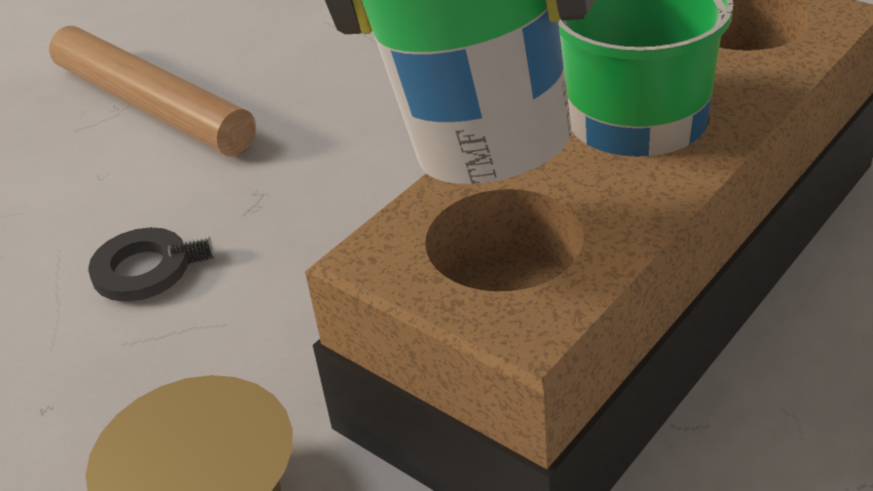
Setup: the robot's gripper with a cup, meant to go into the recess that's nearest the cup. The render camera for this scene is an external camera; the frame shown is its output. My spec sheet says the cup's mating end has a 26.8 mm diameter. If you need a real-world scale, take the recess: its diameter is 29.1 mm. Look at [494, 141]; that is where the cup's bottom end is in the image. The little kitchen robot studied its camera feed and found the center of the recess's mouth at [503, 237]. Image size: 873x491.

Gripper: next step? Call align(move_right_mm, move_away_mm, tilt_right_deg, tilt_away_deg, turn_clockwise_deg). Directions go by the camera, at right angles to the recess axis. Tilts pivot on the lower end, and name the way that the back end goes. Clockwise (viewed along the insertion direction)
align(0.6, -0.3, 8, -7, 0)

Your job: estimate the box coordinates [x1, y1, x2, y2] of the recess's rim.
[425, 189, 583, 291]

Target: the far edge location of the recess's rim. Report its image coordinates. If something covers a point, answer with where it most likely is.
[500, 189]

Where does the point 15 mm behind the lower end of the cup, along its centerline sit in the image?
[475, 62]

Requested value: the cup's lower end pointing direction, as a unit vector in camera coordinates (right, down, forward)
[0.23, 0.81, 0.53]

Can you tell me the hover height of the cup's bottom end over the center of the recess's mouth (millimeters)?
21.4 mm

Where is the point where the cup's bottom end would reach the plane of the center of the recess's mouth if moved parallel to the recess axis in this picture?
[500, 236]

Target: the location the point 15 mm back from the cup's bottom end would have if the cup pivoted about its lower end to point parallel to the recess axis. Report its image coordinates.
[488, 66]
